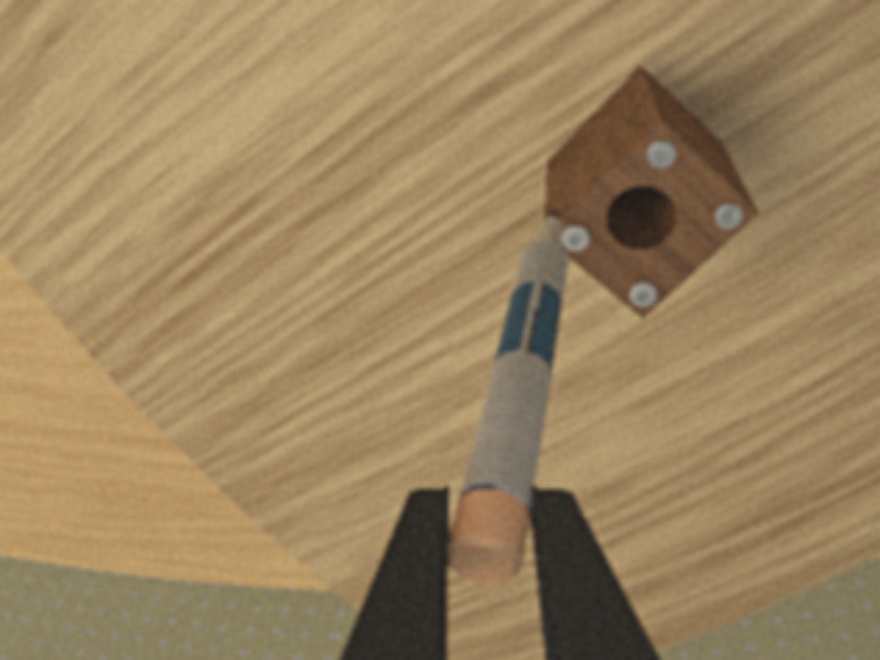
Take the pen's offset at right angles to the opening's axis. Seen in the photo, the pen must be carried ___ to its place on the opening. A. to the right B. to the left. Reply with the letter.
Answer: A
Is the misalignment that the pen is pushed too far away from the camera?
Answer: No
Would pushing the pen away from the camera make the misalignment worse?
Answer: No
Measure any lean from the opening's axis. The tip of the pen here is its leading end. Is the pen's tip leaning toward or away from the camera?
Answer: It's leaning toward the camera.
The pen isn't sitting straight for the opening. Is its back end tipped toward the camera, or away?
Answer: Away
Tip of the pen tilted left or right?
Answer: Right
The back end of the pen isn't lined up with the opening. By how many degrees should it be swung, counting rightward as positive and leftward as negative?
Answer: +5°
